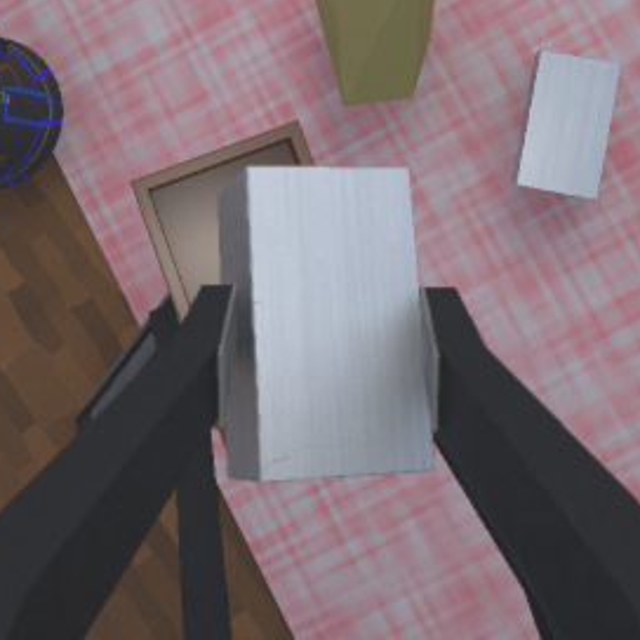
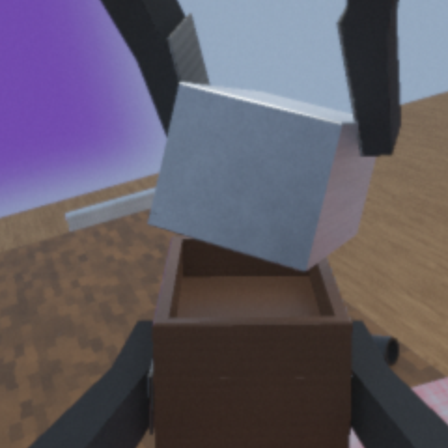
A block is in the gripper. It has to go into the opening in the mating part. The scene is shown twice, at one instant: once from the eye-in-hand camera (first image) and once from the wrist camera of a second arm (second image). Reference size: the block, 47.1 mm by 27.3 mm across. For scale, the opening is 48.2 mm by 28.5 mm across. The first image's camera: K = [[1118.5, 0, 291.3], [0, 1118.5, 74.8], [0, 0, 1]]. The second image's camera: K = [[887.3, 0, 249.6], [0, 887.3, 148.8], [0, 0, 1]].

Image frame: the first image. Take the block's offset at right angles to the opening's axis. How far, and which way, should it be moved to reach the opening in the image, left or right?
5.6 mm left

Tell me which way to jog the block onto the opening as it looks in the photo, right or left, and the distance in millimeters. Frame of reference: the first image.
Left, 5.6 millimeters

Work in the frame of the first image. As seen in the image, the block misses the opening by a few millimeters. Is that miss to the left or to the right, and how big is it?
To the right, 5.6 mm

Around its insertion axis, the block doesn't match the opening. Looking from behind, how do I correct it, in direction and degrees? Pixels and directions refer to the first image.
Counter-clockwise by 19°

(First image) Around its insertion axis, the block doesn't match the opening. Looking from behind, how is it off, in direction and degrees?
Clockwise by 19°

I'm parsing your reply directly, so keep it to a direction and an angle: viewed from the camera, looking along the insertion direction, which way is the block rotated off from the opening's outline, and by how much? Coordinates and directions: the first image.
clockwise 19°

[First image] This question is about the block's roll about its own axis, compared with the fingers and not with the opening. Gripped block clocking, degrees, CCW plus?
+4°

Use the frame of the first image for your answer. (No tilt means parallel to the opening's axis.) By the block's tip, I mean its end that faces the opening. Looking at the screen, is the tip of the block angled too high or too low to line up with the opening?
Too low

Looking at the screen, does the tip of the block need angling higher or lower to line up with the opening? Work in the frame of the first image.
Higher

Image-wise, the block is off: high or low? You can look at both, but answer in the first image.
Low

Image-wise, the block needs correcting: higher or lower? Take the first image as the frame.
Higher

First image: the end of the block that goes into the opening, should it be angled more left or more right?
right
